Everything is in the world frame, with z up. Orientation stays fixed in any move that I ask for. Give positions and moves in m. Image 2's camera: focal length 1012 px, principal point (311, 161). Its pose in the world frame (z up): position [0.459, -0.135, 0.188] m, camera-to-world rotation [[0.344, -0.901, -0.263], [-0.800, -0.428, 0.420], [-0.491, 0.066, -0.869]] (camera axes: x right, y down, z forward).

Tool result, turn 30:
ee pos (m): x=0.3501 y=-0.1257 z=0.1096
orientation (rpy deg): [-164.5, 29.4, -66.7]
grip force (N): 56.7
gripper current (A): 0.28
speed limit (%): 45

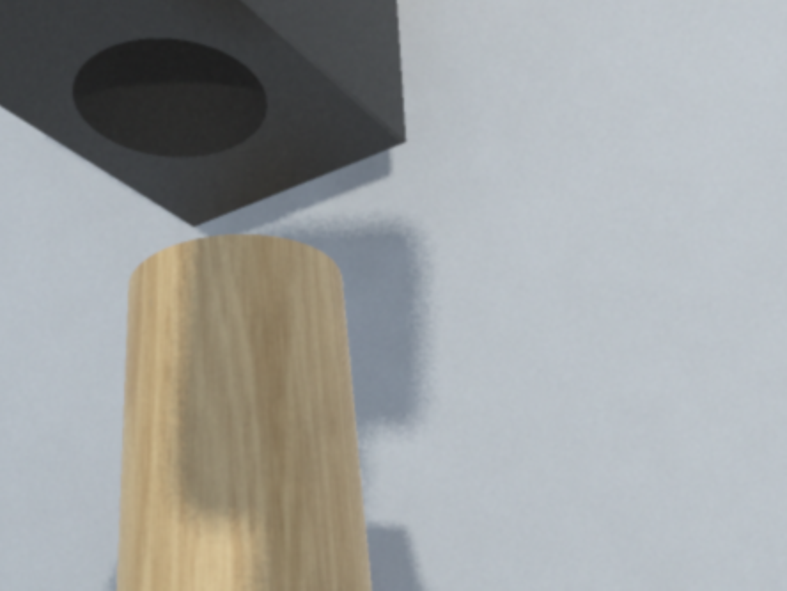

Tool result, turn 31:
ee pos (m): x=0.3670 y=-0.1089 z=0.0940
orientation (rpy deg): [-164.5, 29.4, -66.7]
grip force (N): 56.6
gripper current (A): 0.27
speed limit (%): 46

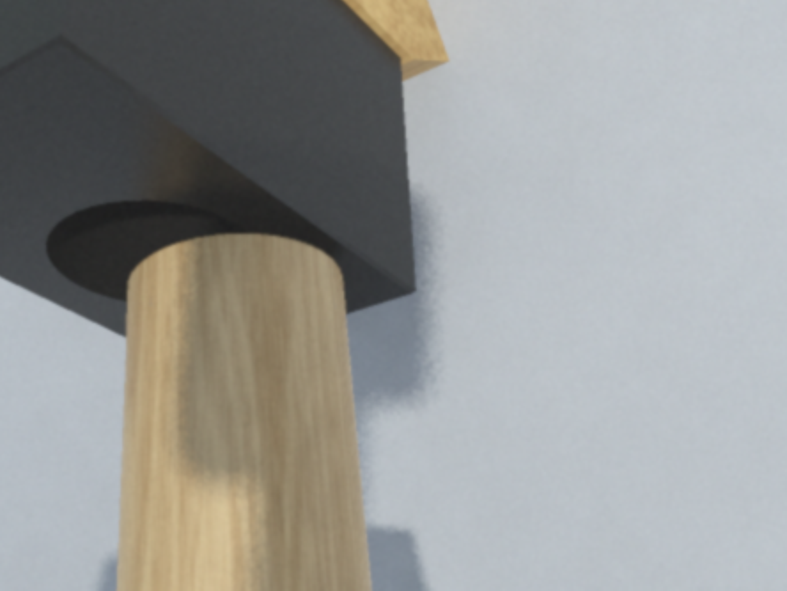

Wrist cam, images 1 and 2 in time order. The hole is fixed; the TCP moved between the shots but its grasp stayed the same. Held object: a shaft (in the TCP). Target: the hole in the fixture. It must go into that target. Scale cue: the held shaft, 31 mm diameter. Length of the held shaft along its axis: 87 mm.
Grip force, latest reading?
56.6 N
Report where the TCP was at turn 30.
x=0.3501 y=-0.1257 z=0.1096
